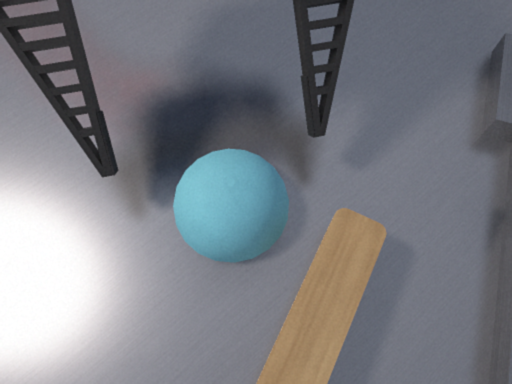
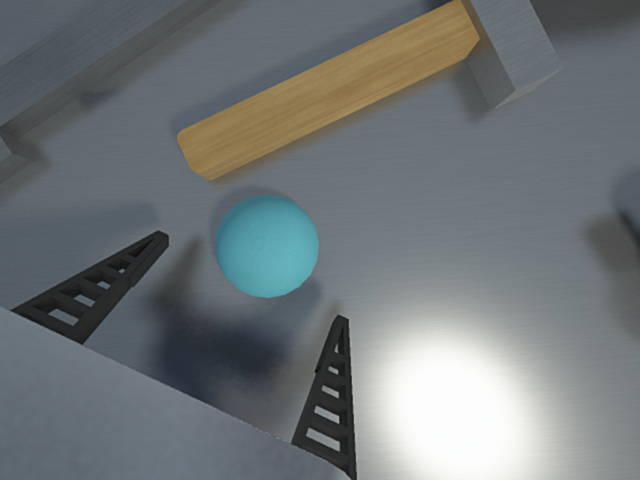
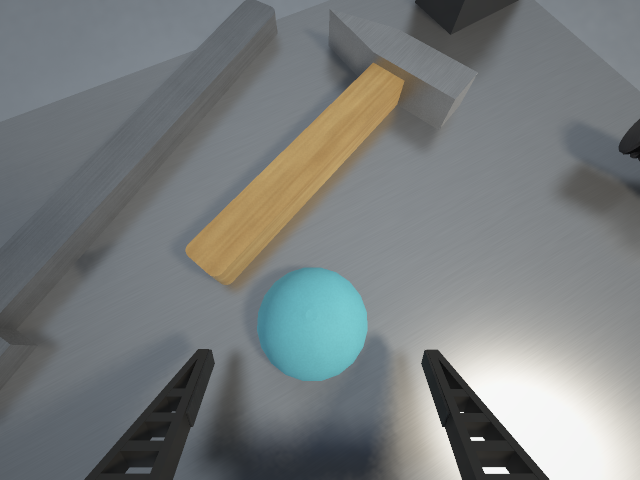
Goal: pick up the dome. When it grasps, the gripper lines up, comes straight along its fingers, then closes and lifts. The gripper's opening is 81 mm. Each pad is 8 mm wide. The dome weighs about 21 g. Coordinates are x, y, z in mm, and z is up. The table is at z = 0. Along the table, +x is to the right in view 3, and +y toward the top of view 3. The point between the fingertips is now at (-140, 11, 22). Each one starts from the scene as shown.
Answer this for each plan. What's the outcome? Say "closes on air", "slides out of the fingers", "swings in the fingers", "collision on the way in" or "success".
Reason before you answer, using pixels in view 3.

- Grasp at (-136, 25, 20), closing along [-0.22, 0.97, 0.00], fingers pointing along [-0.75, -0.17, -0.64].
Open fingertips: (307, 230) and (354, 431)
Their height above the table: 20 mm
Way in: clear.
The fingers overlap it by 7 mm from their tips.
They meet a corner or a slope.
That's too steep for friction to hold.
Answer: slides out of the fingers

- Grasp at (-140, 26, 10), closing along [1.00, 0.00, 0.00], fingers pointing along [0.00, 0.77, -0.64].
Open fingertips: (226, 320) and (410, 321)
Their height above the table: 10 mm
Way in: clear.
The fingers overlap it by 18 mm from their tips.
Width at the pads: 48 mm
Once gripped, the pads press on it about 15° from head-on.
Weight: about 21 g
Center of mass: (312, 319)
The pads can hold that.
Answer: success
